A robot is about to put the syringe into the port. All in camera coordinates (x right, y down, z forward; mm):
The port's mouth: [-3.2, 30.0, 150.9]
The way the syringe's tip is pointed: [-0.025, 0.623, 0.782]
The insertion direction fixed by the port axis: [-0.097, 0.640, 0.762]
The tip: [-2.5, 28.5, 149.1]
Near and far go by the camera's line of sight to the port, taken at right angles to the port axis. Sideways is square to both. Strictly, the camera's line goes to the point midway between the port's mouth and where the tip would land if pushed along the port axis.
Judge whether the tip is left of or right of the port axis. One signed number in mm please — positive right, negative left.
0.5
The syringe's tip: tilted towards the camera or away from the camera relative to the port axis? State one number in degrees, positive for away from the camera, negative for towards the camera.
2
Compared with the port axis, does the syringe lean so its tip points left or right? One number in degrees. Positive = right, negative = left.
4
